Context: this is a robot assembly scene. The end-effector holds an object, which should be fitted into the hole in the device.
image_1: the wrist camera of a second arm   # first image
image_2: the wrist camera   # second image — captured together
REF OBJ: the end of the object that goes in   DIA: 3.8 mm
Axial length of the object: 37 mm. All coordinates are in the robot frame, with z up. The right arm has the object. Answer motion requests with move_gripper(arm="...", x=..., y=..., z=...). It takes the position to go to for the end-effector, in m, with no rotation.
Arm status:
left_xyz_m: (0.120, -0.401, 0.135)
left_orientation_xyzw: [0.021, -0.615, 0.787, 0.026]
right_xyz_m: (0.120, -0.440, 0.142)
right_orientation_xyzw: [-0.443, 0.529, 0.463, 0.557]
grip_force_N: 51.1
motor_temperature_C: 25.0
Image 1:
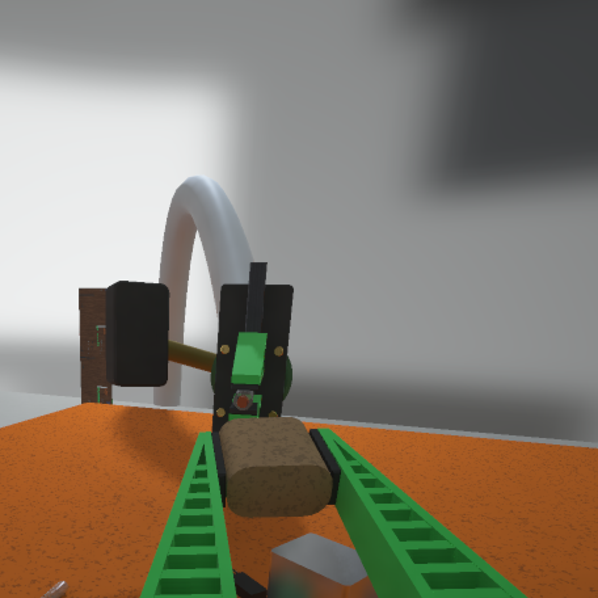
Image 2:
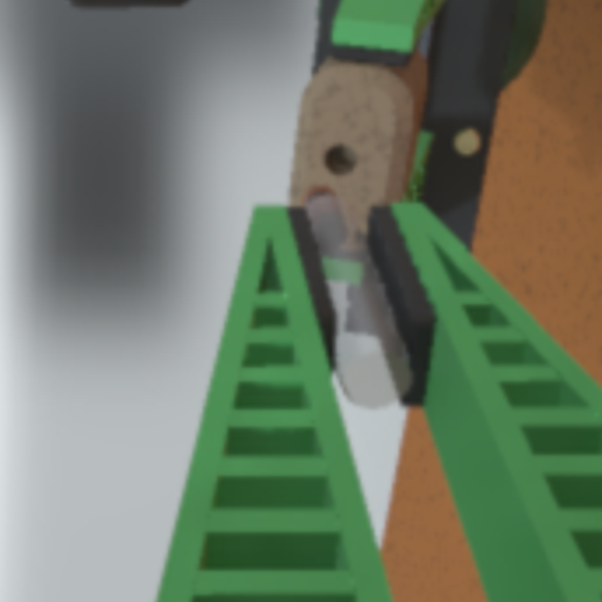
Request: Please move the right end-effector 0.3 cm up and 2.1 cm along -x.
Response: move_gripper(arm="right", x=0.099, y=-0.440, z=0.145)

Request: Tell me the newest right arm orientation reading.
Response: [-0.443, 0.529, 0.463, 0.557]
